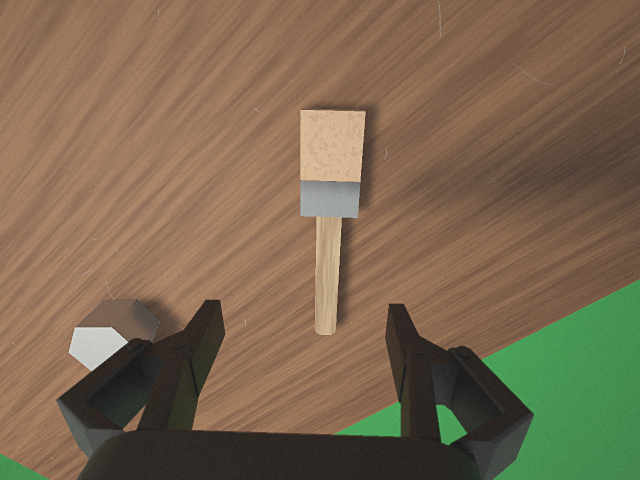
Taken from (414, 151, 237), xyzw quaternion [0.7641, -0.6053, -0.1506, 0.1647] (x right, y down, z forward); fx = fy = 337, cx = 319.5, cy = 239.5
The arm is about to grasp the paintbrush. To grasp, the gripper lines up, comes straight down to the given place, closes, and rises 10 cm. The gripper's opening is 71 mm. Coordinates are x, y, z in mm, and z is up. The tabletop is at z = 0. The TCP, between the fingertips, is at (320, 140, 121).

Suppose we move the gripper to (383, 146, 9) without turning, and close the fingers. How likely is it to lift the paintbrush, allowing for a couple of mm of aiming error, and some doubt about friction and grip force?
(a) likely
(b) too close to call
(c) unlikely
b
